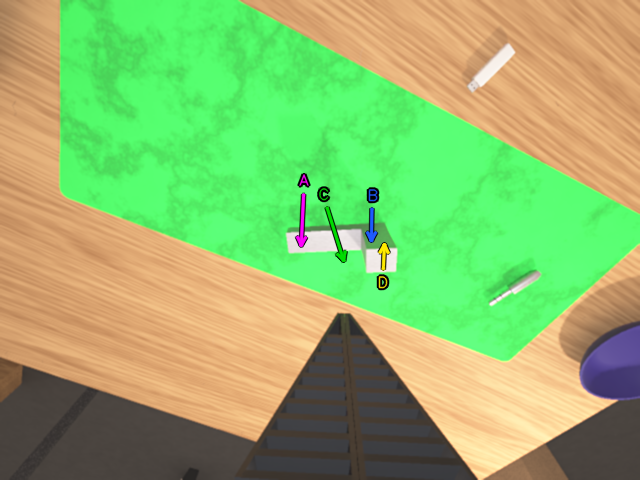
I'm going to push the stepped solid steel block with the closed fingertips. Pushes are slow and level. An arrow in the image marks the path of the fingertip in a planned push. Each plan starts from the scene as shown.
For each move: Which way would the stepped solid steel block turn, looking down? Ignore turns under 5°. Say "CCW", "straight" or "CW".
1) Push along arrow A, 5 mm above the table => CCW
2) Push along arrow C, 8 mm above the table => CCW
